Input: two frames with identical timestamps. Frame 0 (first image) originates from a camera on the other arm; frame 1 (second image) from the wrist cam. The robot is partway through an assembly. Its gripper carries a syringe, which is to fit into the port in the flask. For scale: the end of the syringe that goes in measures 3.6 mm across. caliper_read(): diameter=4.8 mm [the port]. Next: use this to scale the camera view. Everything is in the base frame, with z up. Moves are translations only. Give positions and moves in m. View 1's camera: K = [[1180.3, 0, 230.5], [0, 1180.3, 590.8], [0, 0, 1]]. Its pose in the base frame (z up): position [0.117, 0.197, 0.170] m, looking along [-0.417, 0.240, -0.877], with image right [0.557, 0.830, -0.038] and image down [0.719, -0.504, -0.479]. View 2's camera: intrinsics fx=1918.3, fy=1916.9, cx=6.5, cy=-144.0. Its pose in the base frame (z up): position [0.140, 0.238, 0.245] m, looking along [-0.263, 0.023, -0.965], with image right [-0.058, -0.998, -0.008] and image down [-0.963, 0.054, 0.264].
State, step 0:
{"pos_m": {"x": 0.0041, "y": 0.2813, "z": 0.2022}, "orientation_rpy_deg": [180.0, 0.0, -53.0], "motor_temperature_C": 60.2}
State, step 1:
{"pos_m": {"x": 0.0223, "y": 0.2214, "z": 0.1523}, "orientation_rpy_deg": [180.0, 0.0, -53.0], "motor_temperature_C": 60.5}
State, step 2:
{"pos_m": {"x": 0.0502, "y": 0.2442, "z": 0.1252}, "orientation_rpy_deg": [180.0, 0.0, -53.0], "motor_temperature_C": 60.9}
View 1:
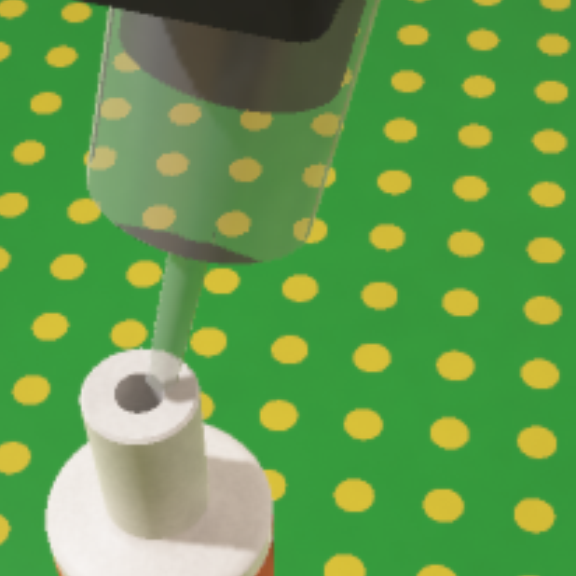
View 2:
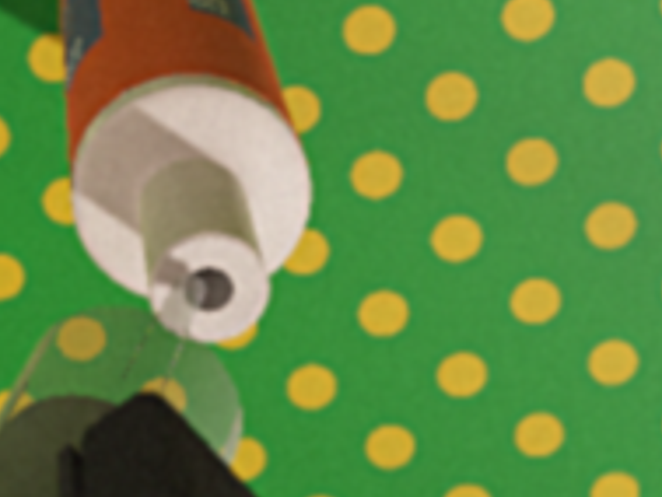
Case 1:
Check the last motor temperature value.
60.9 C

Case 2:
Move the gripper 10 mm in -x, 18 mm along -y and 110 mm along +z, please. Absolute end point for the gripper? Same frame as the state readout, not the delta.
{"x": 0.0402, "y": 0.2262, "z": 0.2352}

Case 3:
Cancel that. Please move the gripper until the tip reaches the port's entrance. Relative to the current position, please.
{"x": -0.0011, "y": -0.0019, "z": -0.0014}

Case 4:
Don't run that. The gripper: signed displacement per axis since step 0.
{"x": 0.0461, "y": -0.0371, "z": -0.0770}
